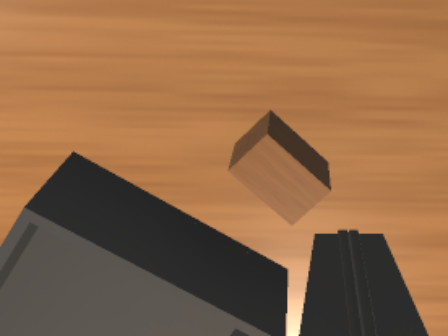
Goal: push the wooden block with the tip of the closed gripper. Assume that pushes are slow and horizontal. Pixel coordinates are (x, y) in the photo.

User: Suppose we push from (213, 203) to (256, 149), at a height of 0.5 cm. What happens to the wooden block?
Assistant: It slides, and turns clockwise by about 45° (seen from above).
